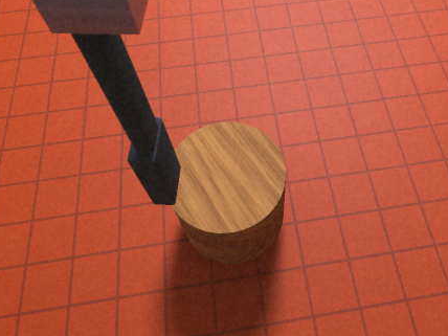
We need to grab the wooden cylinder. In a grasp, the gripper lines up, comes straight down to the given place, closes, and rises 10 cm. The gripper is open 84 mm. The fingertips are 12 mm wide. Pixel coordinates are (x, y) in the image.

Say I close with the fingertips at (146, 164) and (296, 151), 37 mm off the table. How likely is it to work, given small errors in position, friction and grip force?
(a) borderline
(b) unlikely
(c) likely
a
